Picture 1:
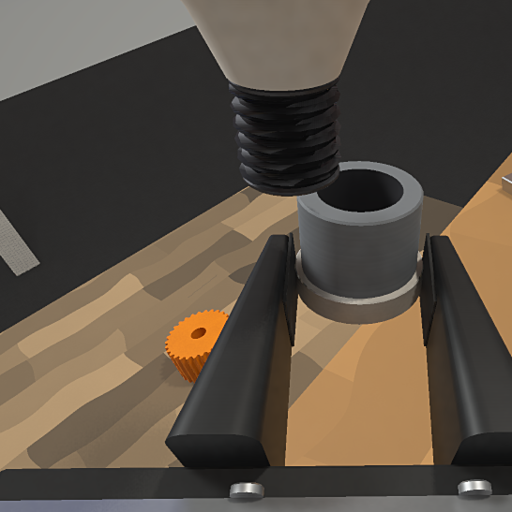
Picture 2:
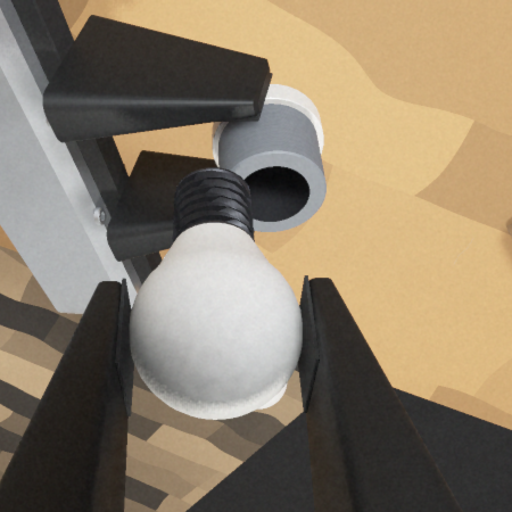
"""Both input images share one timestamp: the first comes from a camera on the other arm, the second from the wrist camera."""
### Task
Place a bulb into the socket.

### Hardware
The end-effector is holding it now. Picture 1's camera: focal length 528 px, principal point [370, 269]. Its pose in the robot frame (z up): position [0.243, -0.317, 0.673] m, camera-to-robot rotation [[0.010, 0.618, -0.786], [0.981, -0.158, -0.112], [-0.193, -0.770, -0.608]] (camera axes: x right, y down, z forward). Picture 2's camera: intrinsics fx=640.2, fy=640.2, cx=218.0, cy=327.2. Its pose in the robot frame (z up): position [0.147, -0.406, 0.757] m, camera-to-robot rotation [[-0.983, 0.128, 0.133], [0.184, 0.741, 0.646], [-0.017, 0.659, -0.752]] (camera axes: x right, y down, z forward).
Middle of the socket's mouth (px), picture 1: [360, 189]
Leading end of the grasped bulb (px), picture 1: [291, 173]
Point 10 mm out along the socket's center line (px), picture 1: [360, 142]
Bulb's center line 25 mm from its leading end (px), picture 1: [278, 12]
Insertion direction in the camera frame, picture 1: [-0.02, 0.79, 0.62]
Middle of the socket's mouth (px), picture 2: [273, 195]
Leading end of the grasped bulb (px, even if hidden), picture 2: [212, 195]
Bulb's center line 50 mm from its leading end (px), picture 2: [217, 396]
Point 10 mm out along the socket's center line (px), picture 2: [276, 225]
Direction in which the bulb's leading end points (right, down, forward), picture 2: [-0.02, -0.80, 0.60]
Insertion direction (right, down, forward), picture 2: [-0.02, -0.80, 0.60]
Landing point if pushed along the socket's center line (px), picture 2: [211, 165]
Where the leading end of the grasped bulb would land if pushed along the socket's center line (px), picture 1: [295, 223]

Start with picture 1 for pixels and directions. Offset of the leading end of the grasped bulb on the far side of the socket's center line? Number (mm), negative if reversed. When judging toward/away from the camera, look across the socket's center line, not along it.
-12

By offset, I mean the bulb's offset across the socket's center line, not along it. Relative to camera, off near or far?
Near
